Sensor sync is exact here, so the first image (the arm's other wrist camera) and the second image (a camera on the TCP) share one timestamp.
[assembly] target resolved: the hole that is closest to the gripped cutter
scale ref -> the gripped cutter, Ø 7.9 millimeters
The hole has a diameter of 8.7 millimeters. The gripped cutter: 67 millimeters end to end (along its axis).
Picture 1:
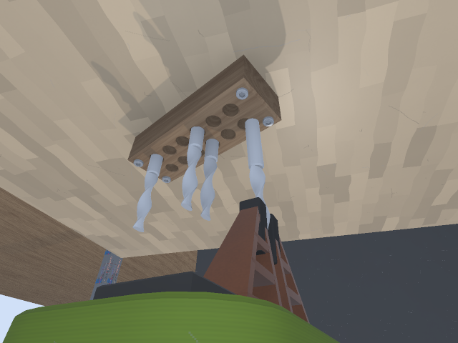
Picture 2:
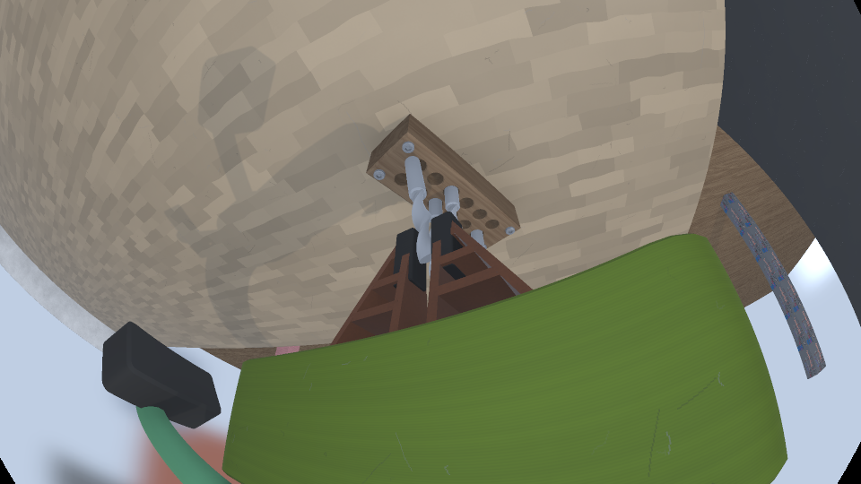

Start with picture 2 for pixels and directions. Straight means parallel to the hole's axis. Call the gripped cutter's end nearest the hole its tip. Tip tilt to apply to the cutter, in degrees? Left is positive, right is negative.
-7°

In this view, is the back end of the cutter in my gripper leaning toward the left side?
No

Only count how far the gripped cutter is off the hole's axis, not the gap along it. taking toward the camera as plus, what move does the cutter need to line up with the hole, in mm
-3.1 mm

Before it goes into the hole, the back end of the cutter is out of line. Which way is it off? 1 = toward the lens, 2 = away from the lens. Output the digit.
1
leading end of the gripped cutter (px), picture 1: (251, 122)
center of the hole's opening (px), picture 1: (245, 124)
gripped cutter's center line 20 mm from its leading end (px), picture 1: (254, 151)
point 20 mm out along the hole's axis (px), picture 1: (245, 150)
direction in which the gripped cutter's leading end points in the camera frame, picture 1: [-0.05, -0.86, 0.51]
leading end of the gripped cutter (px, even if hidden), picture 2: (412, 161)
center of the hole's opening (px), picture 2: (418, 166)
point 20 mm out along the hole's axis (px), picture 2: (417, 190)
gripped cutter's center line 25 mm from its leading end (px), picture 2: (416, 188)
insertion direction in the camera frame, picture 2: [0.01, -0.73, 0.69]
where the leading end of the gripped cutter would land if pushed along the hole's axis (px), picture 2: (412, 161)
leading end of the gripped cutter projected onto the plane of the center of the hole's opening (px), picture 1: (251, 121)
